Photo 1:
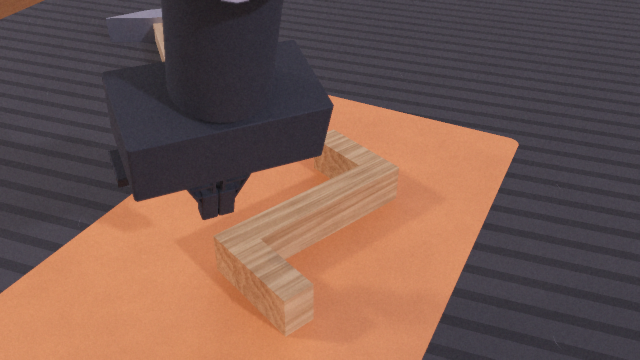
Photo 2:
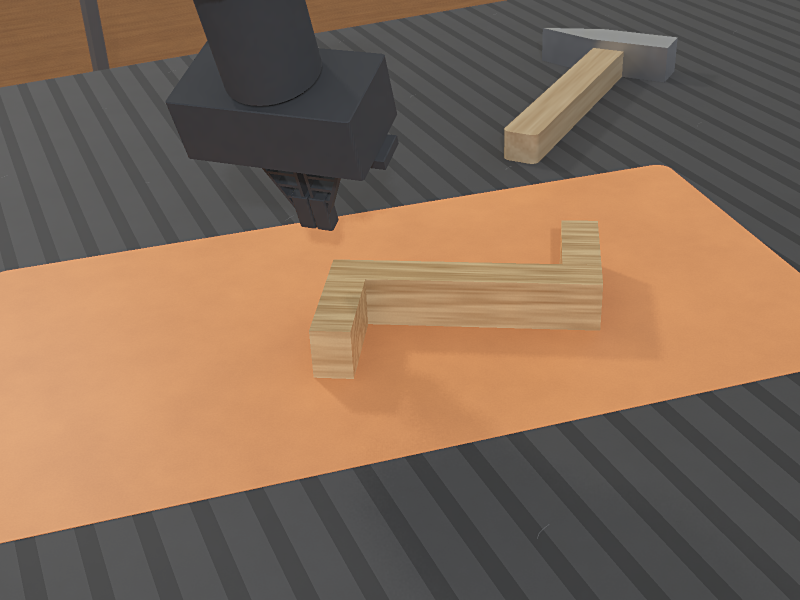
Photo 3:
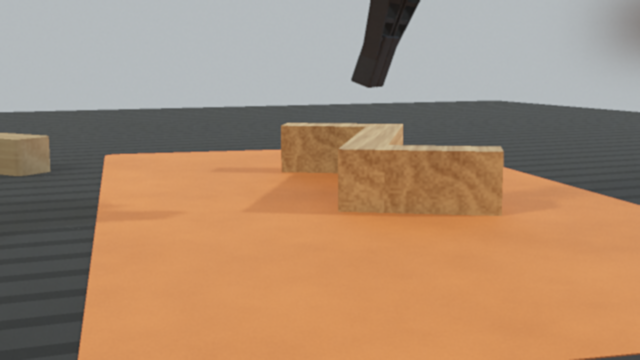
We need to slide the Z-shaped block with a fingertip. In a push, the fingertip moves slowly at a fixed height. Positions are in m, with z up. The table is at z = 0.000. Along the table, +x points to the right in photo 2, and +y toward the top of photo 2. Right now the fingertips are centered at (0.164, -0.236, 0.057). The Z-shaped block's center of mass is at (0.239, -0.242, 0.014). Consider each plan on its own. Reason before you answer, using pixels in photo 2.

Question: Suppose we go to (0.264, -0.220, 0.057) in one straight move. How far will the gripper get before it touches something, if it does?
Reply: Path of the gripper's tip: (319, 223) to (509, 202)
Height above the table: 0.057 m to 0.057 m
Nothing is in the way.
Answer: All the way

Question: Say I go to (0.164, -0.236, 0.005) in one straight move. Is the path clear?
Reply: Path of the gripper's tip: (319, 223) to (327, 307)
Height above the table: 0.057 m to 0.005 m
After 0.028 m, a finger hits the Z-shaped block at (327, 276).
Answer: No.
